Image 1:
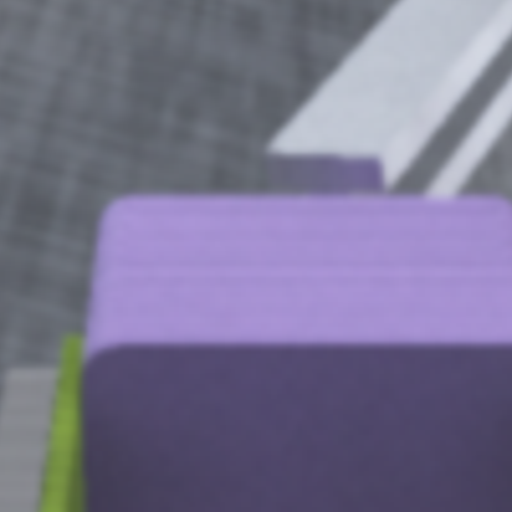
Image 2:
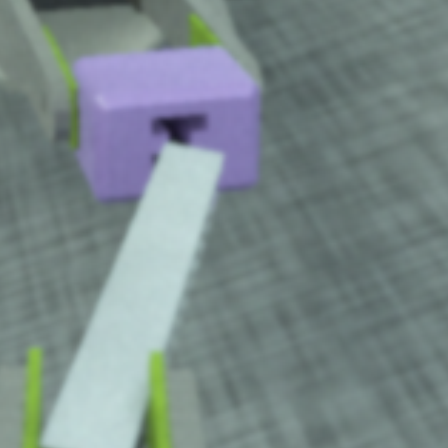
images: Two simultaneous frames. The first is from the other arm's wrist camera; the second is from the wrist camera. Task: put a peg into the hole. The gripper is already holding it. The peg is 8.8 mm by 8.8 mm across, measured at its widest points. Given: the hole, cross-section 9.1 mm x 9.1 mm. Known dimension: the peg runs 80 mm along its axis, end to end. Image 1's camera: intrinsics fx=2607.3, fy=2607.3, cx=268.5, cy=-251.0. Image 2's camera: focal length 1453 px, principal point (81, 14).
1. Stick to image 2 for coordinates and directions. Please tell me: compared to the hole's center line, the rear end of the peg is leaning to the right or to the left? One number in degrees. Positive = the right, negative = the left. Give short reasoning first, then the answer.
Leading end at (190, 175)
50 mm back along its center line: (131, 342)
If it were straight, that would be at (298, 342)
The difference has a component of 158.6 px to the left
At about 8.33 px/mm, that's 158.6 / 8.33 = 19.0 mm
Its rear end leans asin(19.0 / 50) = 22° that way, so its leading end points to the right
Answer: -22

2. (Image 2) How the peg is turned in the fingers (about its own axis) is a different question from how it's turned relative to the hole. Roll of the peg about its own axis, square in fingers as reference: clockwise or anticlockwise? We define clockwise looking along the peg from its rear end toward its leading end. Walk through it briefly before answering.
Across its leading end, its midline runs from (161, 169) to (219, 180)
Square in the fingers, that would run from (161, 172) to (220, 178)
So it's rolled about 6° clockwise
Answer: Clockwise

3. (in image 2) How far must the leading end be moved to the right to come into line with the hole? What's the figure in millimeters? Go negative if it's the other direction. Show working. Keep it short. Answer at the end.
Leading end at (190, 175), hole at (179, 142)
Gap along the axis ≈ 12.6 mm
Pushed straight in, it lands at (170, 143)
Its miss has a component of 9.2 px to the left
Scale that way ≈ 6.2 px/mm
Offset = 9.2 / 6.2 = 1.5 mm
Answer: +1.5

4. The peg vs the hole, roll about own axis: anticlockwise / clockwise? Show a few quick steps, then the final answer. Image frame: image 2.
Across its leading end, its midline runs from (161, 169) to (219, 180)
Matched to the hole, that would run from (161, 173) to (220, 176)
So it's rolled about 8° clockwise
Answer: Clockwise
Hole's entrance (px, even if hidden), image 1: (312, 302)
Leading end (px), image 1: (330, 212)
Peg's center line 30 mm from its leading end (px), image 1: (466, 44)
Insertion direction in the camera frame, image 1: [0.00, 0.31, -0.95]
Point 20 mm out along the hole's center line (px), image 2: (213, 193)
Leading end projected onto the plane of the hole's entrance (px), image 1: (335, 304)
